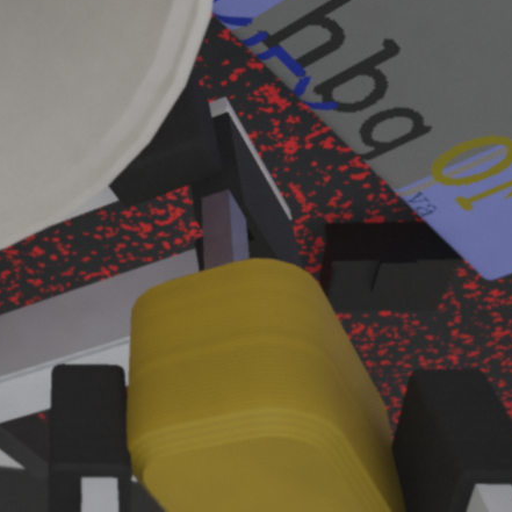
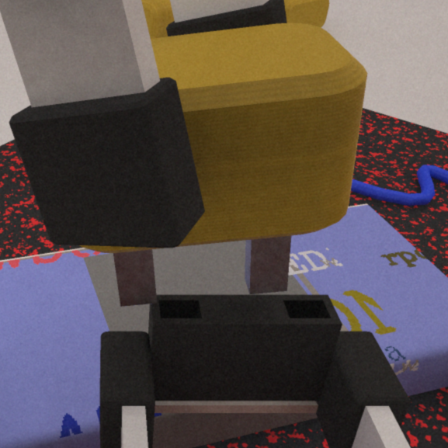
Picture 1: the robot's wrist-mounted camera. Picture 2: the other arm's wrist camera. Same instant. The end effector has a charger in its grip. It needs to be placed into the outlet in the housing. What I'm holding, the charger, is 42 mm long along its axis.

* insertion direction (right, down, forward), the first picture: [0.02, -0.73, 0.69]
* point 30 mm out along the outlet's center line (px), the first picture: [289, 454]
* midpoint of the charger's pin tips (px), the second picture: [201, 293]
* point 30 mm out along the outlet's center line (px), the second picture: [269, 154]
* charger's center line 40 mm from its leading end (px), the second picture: [194, 72]
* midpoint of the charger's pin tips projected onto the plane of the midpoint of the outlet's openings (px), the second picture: [200, 303]
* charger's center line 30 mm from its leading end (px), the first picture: [269, 434]

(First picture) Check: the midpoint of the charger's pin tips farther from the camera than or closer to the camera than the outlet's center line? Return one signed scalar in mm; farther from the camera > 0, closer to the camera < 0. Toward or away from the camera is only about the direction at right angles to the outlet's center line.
-7

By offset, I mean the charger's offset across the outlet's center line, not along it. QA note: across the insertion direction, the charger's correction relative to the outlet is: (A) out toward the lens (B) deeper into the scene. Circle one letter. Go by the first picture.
B
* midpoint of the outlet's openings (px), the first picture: [257, 270]

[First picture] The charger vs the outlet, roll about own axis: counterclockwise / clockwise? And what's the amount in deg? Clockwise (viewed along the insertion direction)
counterclockwise, 1 degree

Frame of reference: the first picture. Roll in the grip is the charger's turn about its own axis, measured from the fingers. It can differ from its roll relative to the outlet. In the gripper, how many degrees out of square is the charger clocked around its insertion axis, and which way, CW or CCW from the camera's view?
29° CCW

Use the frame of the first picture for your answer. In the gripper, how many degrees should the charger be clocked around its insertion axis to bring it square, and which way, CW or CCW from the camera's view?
29° CW
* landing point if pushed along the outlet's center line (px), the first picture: [250, 242]
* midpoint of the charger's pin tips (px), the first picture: [252, 254]

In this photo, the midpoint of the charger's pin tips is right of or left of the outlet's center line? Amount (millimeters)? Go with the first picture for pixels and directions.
0 mm
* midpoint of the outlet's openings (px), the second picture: [243, 309]

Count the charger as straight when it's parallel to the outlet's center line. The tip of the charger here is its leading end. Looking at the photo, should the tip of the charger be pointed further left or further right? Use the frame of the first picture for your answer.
It should be pointed further left.

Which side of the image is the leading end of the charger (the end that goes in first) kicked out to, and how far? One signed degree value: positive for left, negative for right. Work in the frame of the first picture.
-3°

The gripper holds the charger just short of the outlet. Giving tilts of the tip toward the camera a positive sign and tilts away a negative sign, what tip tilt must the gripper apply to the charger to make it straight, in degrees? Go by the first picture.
+6°

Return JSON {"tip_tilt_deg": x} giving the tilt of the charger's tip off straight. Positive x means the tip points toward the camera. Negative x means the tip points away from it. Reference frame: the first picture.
{"tip_tilt_deg": -6}

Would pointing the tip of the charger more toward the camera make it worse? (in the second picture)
No

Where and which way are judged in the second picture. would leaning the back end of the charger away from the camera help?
yes
